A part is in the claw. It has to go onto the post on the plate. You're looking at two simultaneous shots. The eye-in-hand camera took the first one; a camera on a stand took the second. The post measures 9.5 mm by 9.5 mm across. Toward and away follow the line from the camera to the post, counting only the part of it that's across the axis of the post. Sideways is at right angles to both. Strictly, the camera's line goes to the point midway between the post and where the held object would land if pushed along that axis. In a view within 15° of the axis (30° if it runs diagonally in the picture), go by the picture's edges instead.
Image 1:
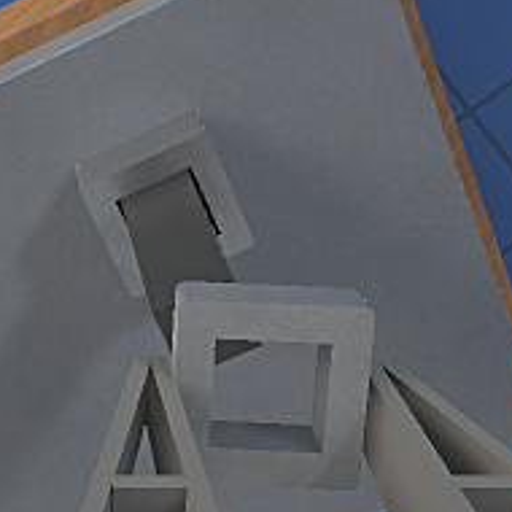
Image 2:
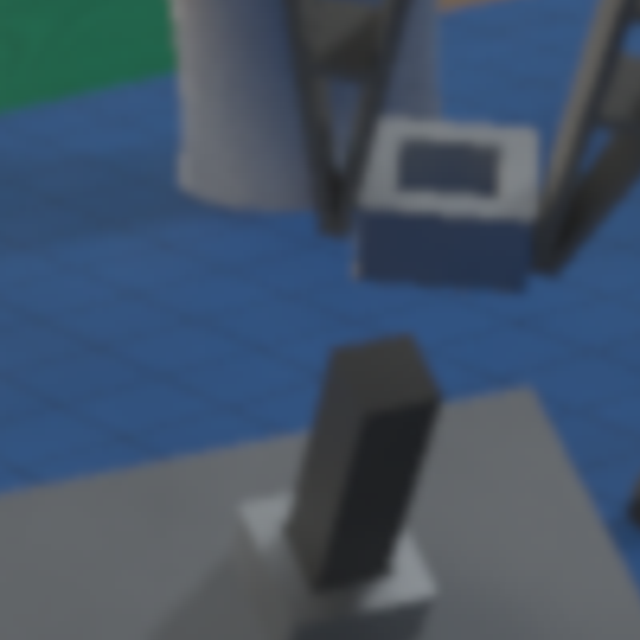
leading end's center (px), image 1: [261, 371]
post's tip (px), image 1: [207, 329]
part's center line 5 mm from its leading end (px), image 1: [265, 385]
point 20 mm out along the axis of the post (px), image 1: [239, 423]
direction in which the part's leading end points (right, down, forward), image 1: [0.13, -0.25, 0.96]
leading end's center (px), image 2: [442, 243]
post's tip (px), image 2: [387, 372]
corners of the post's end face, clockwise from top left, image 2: [331, 347], [411, 331], [444, 397], [363, 413]
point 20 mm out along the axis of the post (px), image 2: [423, 244]
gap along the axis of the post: 17 mm
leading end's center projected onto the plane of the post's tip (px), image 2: [411, 348]
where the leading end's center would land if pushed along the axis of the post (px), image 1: [231, 297]
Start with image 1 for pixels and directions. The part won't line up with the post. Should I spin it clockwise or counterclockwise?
Spin it 27° counterclockwise.
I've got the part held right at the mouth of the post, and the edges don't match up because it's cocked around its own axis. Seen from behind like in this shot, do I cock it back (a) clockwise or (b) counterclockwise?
b
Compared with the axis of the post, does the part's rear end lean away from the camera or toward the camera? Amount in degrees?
16 degrees toward
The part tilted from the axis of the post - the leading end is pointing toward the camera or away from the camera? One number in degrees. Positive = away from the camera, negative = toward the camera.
16
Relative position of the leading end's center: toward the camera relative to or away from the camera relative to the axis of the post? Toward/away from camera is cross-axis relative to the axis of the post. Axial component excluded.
toward
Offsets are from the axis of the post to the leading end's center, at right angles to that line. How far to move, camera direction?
3 mm away from the camera.
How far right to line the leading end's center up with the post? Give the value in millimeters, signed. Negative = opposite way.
-4
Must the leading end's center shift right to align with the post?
no
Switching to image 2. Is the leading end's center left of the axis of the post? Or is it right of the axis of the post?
right
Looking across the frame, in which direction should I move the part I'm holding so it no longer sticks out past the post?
To the left.
